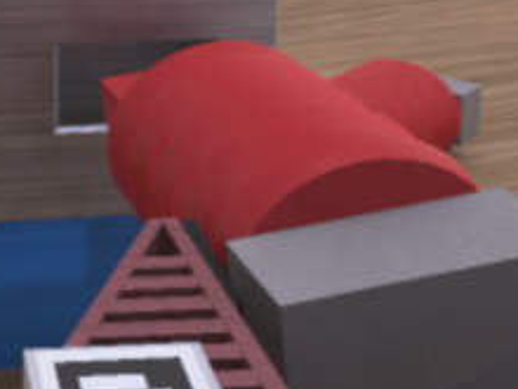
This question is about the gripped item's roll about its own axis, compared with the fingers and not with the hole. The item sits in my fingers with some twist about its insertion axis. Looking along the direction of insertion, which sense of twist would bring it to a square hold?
Clockwise
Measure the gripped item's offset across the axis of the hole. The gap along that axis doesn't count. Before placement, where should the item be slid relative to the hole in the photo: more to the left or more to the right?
It should be slid more to the left.
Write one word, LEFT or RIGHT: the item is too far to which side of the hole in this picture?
RIGHT
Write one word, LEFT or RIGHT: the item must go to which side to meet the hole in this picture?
LEFT
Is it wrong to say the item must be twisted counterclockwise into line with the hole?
Yes
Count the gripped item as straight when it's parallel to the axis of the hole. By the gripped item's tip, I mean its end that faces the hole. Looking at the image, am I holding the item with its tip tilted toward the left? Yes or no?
Yes
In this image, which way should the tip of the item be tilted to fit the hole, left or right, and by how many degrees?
Right, 2 degrees
